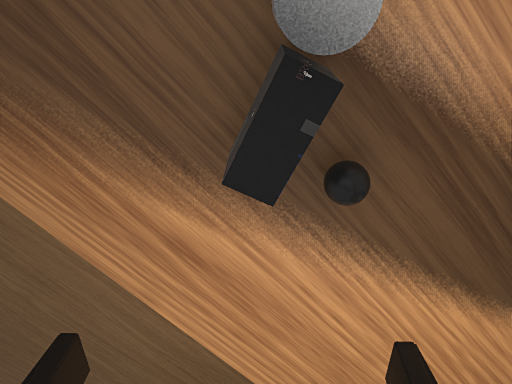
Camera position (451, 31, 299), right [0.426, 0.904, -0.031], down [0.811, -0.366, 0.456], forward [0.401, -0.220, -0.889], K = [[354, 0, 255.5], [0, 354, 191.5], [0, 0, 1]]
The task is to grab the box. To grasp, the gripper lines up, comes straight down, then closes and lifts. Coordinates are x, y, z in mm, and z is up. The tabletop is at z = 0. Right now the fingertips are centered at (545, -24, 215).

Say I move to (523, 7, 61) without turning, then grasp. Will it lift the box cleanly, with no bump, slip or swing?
Yes.
